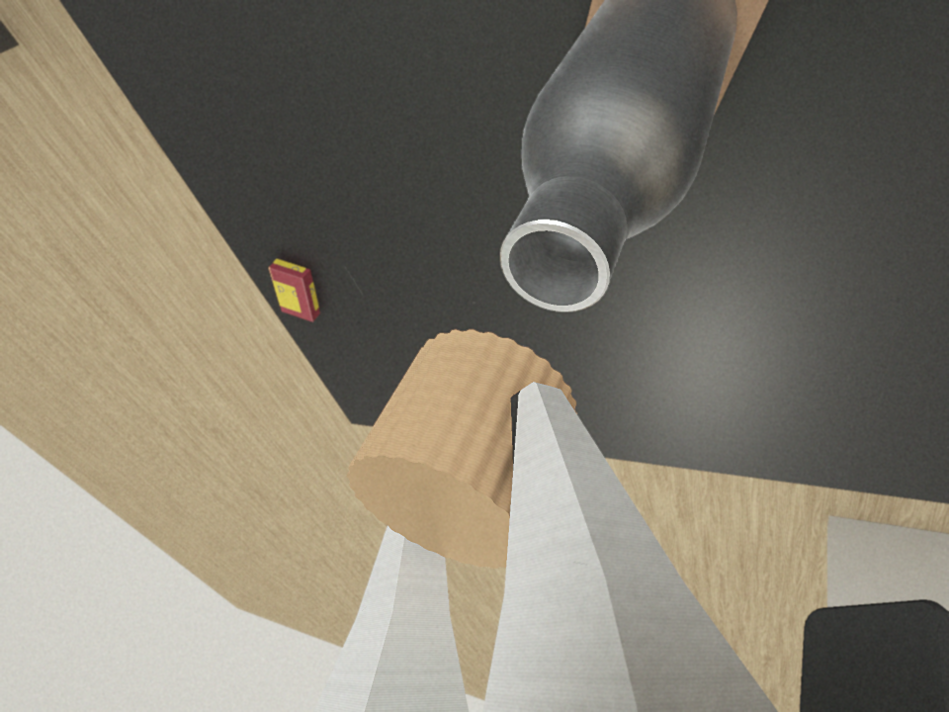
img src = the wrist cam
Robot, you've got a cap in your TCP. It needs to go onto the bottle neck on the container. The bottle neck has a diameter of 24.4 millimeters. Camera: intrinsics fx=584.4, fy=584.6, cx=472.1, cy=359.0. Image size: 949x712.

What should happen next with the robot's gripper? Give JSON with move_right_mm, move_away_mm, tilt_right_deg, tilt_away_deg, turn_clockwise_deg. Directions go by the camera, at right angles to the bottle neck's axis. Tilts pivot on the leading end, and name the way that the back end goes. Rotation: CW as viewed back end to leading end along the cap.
{"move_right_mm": 0.1, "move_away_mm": 0.0, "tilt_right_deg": 0, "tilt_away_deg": 0, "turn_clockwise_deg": 0}
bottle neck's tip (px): (552, 270)
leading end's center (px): (494, 392)
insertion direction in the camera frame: [0.37, -0.71, 0.60]
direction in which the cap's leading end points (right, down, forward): [0.38, -0.71, 0.60]
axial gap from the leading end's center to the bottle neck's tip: 35.5 mm
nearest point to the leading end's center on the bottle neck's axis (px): (495, 392)
